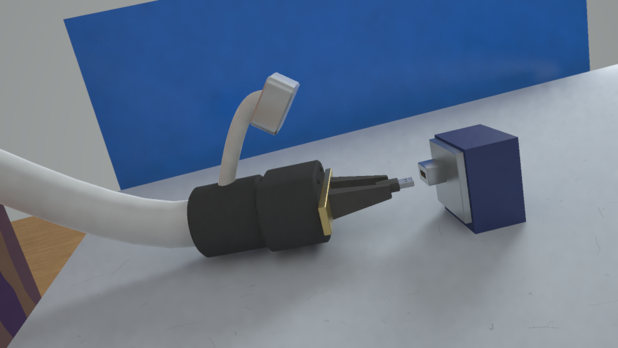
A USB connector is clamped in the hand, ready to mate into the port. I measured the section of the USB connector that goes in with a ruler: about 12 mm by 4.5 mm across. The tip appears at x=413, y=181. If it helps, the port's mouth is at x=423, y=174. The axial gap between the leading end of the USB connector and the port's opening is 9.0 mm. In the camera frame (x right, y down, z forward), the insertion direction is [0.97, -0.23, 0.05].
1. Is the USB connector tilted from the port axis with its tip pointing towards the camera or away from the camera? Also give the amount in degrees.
towards, 11°
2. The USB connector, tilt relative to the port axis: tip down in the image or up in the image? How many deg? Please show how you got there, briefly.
Tip at x=413, y=181
10 mm back along its center line: x=401, y=183
If it were straight, that would be at x=401, y=184
The difference has a component of 0.5 px up in the image
At about 1.21 px/mm, that's 0.5 / 1.21 = 0.4 mm
Its tail end leans asin(0.4 / 10) = 2° that way, so its tip points down in the image
Final answer: down, 2°
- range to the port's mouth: 40.7 cm
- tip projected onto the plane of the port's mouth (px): x=423, y=179
